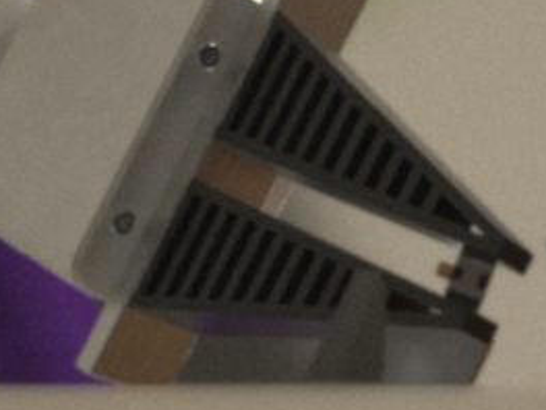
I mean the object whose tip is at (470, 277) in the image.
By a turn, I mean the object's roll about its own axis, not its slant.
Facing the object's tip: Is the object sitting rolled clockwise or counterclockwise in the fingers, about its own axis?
counterclockwise
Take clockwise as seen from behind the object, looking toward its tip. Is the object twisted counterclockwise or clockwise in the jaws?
clockwise
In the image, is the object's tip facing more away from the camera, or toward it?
toward
